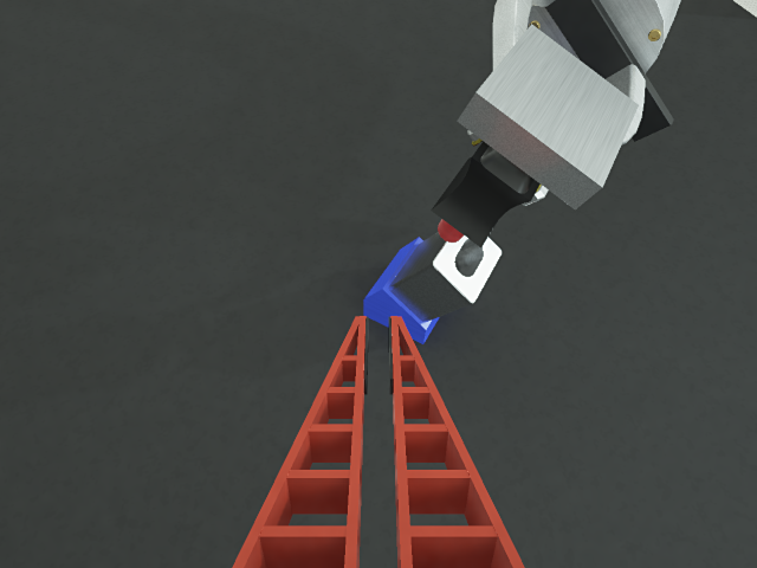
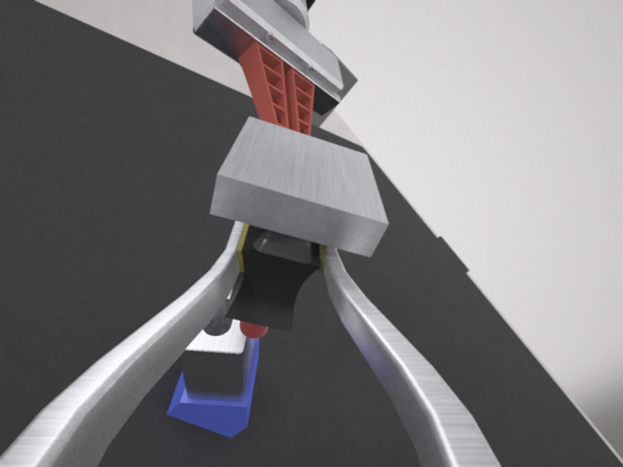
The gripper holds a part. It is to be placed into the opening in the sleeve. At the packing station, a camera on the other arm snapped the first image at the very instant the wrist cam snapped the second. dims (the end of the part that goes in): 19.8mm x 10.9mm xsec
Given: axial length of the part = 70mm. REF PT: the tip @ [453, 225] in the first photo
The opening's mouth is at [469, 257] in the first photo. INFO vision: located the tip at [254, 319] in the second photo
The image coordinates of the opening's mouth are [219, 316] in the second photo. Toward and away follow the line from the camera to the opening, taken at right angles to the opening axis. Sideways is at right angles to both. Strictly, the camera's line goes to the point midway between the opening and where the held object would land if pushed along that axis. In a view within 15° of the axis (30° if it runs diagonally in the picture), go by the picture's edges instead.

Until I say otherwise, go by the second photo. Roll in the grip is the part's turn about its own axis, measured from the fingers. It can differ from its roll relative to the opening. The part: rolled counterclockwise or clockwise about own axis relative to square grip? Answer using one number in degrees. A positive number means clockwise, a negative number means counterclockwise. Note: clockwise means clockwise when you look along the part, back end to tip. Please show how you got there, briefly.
Across its tip, its midline runs from [241, 316] to [267, 321]
Square in the fingers, that would run from [241, 316] to [267, 321]
So it's rolled about 0°
=> 0

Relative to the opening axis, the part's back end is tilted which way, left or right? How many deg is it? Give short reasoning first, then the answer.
Tip at [254, 319]
50 mm back along its center line: [289, 218]
If it were straight, that would be at [256, 213]
The difference has a component of 32.7 px right
At about 3.15 px/mm, that's 32.7 / 3.15 = 10.4 mm
Its back end leans asin(10.4 / 50) = 12° that way, so its tip points left
=> 12 deg right

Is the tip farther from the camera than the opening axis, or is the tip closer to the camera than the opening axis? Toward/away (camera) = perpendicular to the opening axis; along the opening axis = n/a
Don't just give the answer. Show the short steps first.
The second photo: tip at [254, 319], opening at [219, 316]
The first photo: tip at [453, 225], opening at [469, 257]
Let g be the gap along the axis, d the offset away from the second photo's camera, and s the offset to the right in the second photo
s ≈ 13.6 mm
In the second photo it looks -2.9 mm out along the axis: 0.66 g + 0.75 d - 0.05 s = -2.9
In the first photo it looks 0.5 mm out along the axis: 0.71 g - 0.57 d - 0.4 s = 0.5
Solving: g = 3.5 mm, d = -6.0 mm
=> closer

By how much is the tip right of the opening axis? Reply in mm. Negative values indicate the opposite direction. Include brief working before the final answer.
Tip at [254, 319], opening at [219, 316]
Gap along the axis ≈ 3.6 mm
Pushed straight in, it lands at [254, 324]
Its miss has a component of 34.4 px right
Scale that way ≈ 2.53 px/mm
Offset = 34.4 / 2.53 = 13.6 mm
=> 13.6
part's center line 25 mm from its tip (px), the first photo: [485, 189]
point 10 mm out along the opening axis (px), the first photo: [485, 249]
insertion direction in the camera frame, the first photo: [-0.50, 0.29, 0.82]
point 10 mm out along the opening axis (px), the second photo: [218, 299]
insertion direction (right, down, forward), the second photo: [-0.11, 0.81, 0.57]
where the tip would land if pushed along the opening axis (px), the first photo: [448, 228]

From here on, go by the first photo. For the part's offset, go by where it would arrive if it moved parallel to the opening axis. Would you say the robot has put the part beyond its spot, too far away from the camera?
No

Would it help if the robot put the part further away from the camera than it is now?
Yes
